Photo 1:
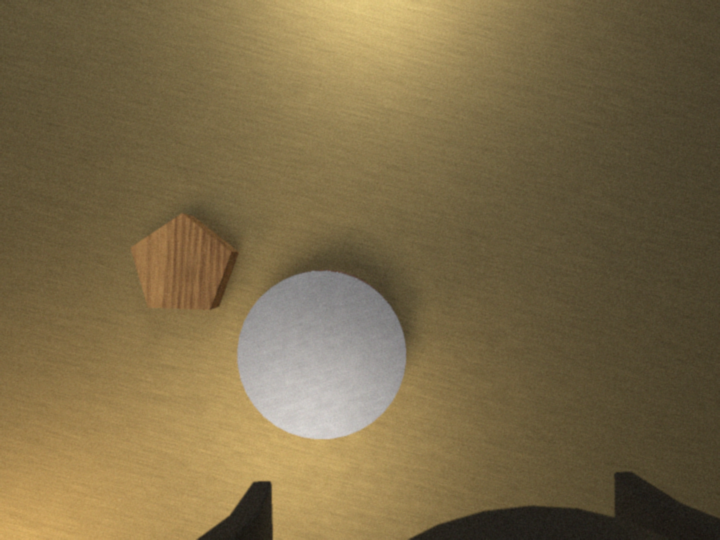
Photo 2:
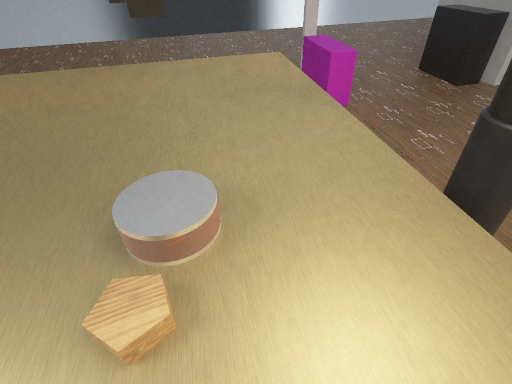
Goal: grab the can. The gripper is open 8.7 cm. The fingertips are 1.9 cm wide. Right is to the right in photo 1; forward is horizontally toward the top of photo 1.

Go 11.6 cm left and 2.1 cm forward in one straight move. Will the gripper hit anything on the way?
No
